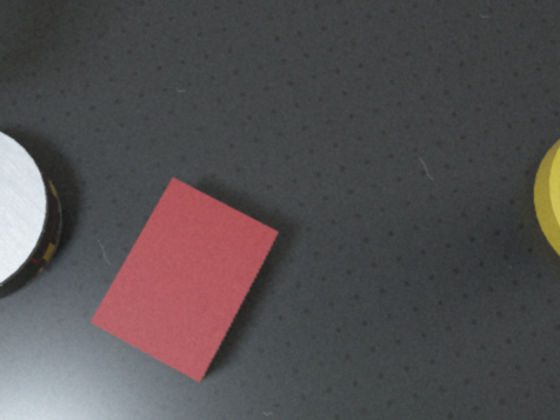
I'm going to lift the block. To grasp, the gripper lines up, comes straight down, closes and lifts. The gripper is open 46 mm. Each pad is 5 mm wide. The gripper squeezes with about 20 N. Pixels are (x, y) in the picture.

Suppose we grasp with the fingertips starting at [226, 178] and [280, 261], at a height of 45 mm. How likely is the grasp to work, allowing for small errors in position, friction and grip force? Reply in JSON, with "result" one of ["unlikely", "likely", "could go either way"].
{"result": "unlikely"}
